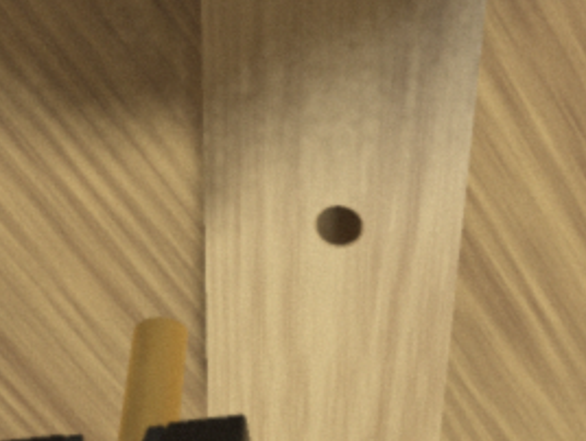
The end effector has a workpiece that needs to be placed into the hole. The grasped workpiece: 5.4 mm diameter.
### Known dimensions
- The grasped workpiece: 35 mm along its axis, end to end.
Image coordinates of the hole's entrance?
(338,227)
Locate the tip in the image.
(160,333)
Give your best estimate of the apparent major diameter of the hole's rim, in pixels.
47 px
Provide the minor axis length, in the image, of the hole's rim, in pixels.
40 px
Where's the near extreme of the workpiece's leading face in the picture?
(164,317)
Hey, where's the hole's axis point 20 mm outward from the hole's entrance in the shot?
(327,311)
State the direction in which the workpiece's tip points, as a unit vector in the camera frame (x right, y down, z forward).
[-0.06, -0.66, 0.75]
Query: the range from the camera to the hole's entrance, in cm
14.5 cm
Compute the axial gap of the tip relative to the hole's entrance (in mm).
42 mm
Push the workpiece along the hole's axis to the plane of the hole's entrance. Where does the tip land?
(230,144)
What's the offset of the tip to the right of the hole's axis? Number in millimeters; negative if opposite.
-18
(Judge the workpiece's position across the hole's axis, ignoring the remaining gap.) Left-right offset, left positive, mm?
18 mm
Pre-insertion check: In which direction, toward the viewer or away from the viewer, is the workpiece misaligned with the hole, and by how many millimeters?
Toward the viewer, 9 mm
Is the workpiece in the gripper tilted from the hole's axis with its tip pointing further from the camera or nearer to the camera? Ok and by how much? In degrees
nearer, 16°
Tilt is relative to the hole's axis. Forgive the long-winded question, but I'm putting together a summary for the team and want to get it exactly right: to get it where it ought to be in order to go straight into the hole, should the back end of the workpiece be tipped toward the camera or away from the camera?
Toward
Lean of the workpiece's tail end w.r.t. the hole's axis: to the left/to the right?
right
